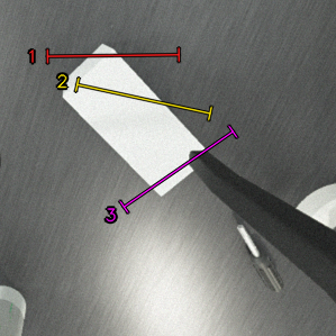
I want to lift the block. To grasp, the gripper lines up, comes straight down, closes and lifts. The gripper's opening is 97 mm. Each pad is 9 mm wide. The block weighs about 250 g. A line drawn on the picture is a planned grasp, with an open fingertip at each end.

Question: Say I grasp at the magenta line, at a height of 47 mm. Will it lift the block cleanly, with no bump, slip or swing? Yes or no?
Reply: No
